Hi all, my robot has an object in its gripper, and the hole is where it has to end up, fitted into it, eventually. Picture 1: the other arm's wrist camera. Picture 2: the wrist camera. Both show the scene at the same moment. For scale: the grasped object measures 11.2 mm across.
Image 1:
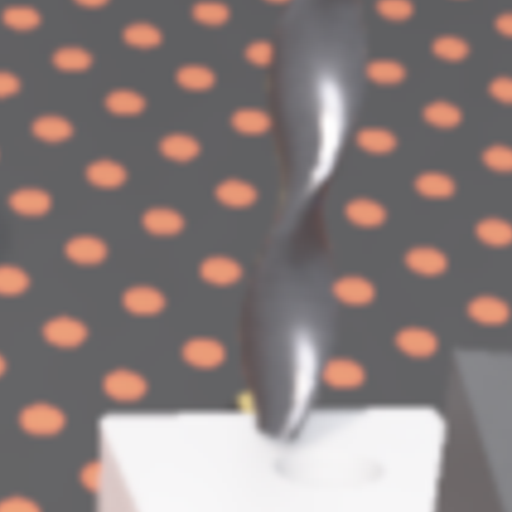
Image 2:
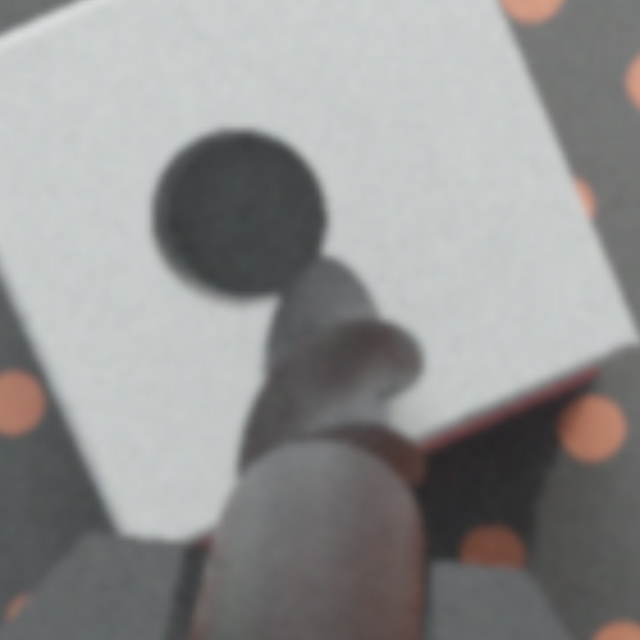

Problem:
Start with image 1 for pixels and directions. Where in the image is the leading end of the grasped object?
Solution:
(276, 431)

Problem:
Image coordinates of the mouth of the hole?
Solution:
(328, 468)

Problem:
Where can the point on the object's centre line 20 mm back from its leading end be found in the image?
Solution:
(296, 255)

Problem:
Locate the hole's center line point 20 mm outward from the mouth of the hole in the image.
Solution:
(337, 294)

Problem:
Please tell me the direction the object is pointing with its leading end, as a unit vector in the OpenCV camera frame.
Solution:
[-0.11, 0.97, 0.21]

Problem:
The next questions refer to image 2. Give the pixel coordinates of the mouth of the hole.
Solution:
(239, 218)

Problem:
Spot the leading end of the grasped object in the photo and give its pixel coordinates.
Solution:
(348, 327)

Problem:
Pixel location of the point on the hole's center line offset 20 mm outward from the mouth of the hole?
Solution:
(230, 219)

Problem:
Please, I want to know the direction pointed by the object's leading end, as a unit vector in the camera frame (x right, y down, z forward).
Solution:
[-0.02, -0.35, 0.94]

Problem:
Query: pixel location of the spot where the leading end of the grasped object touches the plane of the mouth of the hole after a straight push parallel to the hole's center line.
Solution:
(348, 327)

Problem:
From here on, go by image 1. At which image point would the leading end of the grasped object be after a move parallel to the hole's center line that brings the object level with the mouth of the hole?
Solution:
(276, 439)

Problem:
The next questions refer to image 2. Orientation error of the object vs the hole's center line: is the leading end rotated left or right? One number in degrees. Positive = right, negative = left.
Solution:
2

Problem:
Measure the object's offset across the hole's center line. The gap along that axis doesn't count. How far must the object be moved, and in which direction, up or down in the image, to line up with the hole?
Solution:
7.6 mm up

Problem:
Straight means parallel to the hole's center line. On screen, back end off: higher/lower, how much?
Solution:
Lower, 10°

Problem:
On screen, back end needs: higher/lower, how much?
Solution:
Higher, 10°

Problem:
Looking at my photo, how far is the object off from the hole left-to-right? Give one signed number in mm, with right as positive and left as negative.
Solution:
+7.6 mm

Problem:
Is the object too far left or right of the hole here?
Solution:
right

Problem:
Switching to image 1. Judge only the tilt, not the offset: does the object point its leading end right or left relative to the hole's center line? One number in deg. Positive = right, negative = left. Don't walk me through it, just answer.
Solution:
-4
